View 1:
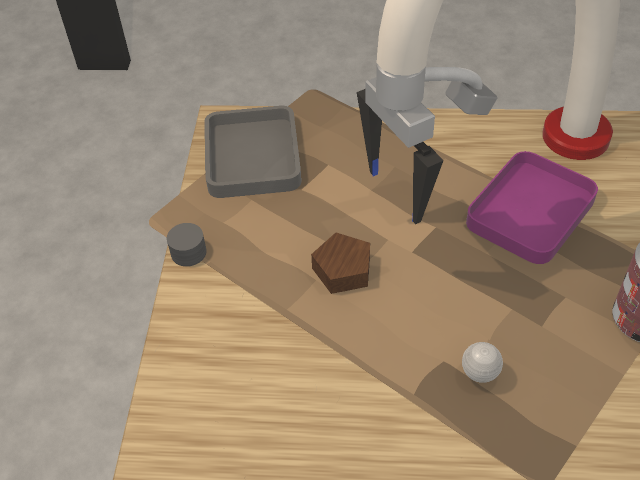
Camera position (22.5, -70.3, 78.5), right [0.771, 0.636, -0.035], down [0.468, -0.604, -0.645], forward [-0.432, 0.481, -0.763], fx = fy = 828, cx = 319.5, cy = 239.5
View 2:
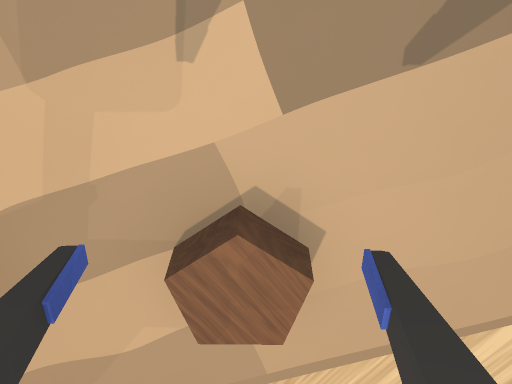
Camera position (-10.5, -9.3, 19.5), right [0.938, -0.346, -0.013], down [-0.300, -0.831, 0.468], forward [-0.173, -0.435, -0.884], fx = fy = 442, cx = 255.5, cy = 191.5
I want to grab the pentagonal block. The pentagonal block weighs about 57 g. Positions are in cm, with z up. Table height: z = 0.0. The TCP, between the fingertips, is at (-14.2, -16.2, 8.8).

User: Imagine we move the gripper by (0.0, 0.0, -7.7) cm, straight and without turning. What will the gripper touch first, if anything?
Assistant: Nothing

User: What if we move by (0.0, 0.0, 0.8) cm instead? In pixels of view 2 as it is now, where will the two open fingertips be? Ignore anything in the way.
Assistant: (76, 270) and (367, 275)

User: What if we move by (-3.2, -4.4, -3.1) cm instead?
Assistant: (98, 312) and (296, 315)
